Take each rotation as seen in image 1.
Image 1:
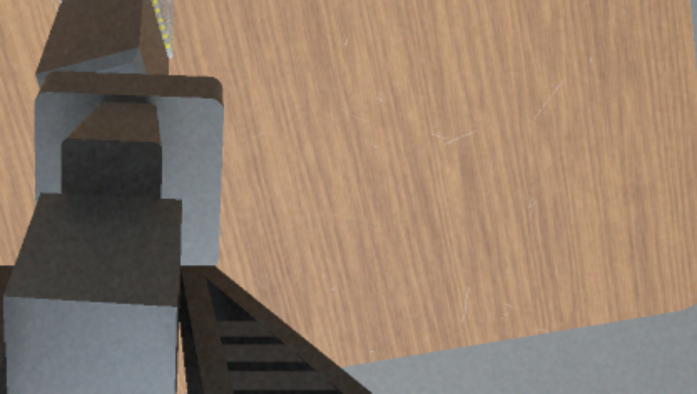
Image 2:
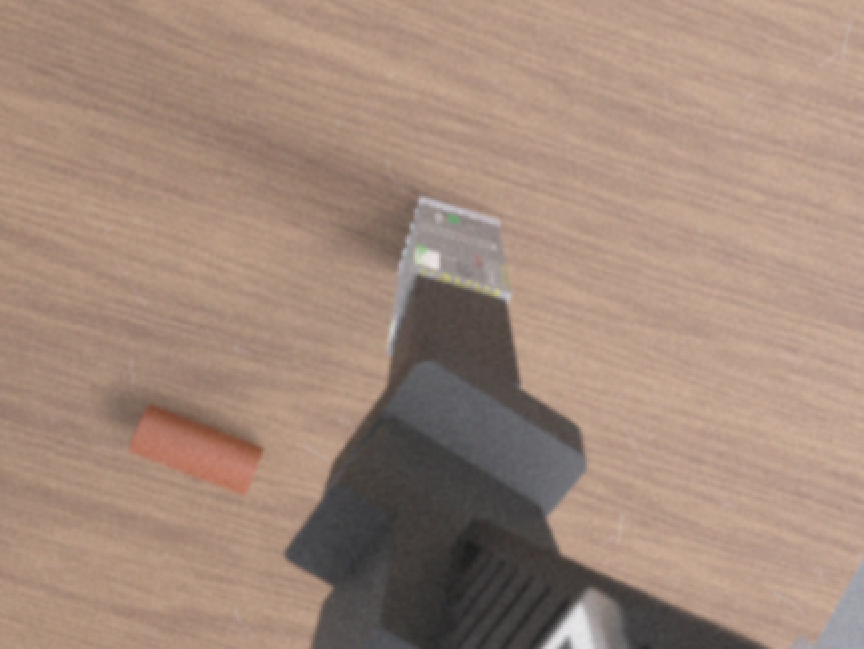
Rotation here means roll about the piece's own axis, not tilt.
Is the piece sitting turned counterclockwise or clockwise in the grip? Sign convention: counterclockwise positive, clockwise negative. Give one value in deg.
-0.1
